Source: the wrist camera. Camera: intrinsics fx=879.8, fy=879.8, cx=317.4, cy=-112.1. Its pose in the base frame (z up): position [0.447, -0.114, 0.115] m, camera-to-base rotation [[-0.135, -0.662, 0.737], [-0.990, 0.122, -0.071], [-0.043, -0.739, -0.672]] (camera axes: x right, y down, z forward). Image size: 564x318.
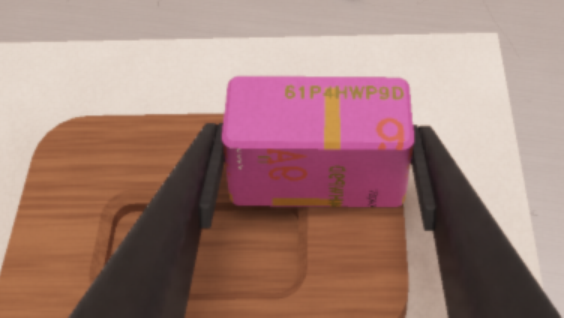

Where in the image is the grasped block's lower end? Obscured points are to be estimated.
[317, 172]

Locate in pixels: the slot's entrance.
[200, 241]

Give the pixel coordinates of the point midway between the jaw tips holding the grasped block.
[318, 133]

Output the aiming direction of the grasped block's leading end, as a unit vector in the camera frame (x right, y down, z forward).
[0.00, 0.74, 0.67]

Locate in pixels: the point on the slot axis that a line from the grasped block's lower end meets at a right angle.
[199, 236]

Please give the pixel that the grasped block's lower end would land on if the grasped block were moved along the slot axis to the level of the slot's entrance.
[318, 177]

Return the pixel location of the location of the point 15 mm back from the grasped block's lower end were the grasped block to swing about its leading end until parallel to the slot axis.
[314, 131]

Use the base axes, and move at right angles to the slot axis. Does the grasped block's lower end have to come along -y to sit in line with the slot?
no

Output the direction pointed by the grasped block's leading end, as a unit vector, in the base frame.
[0.01, 0.05, -1.00]

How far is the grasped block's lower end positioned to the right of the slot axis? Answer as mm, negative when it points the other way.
+25

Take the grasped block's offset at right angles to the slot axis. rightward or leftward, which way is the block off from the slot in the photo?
rightward

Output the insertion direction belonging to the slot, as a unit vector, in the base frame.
[0.00, 0.00, -1.00]

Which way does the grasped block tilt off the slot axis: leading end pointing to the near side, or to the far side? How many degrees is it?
1° to the far side

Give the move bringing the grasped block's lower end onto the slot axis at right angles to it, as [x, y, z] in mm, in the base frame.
[-9.7, 24.3, 0.0]

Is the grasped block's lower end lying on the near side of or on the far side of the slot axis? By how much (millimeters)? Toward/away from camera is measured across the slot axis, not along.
8 mm to the far side
